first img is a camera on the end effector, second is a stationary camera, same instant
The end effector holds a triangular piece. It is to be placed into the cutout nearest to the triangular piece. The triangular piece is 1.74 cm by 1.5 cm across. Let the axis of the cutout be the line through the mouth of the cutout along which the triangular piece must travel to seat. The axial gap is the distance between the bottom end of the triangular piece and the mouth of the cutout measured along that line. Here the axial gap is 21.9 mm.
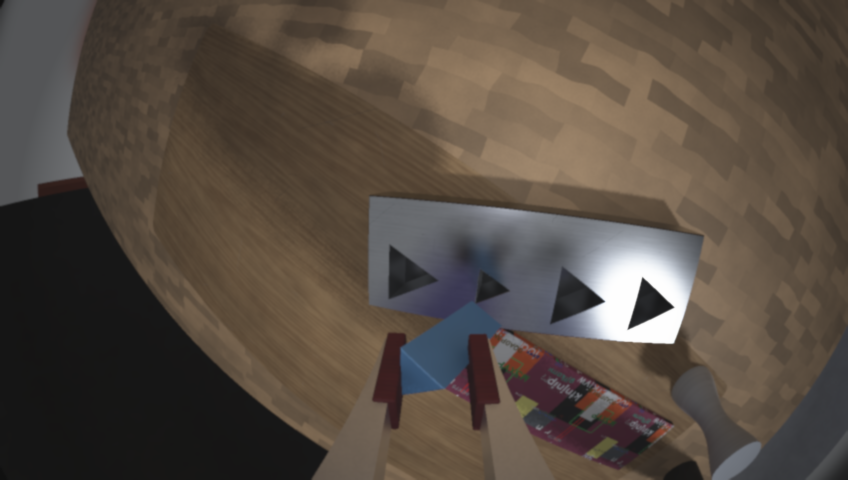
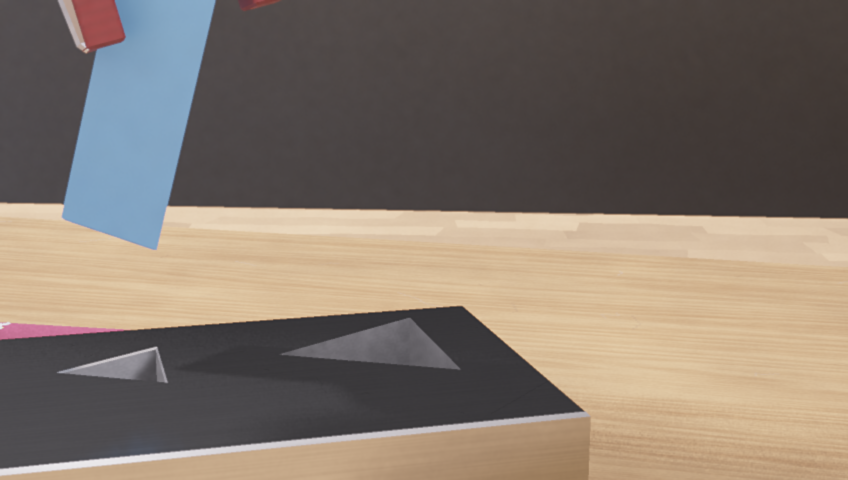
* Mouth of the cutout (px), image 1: [488, 287]
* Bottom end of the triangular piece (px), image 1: [480, 320]
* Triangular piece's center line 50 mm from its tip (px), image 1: [424, 369]
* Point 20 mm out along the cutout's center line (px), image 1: [484, 304]
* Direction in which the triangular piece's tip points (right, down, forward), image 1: [0.48, -0.06, 0.88]
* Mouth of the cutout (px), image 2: [127, 366]
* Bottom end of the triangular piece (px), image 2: [121, 229]
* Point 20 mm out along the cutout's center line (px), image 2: [121, 250]
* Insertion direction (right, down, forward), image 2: [0.00, 0.98, 0.22]
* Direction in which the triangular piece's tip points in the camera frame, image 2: [-0.27, 0.93, 0.25]
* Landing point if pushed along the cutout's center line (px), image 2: [126, 353]
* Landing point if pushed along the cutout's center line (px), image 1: [485, 301]

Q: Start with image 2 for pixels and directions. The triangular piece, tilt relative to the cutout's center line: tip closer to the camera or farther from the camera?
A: Farther

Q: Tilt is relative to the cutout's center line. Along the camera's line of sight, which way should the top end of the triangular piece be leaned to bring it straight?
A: Away from the camera

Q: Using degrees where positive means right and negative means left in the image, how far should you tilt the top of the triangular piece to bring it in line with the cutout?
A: -14°

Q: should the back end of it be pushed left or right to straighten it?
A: left

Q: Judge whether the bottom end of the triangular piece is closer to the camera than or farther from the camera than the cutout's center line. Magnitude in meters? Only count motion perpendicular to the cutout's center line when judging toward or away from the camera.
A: Farther, 0.007 m

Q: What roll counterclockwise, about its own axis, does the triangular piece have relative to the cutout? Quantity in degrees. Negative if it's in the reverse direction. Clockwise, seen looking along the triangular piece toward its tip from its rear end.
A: +2

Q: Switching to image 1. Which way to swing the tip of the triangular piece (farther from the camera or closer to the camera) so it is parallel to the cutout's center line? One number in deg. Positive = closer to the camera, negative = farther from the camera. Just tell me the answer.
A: +5

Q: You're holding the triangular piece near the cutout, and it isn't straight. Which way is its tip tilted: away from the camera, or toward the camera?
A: away
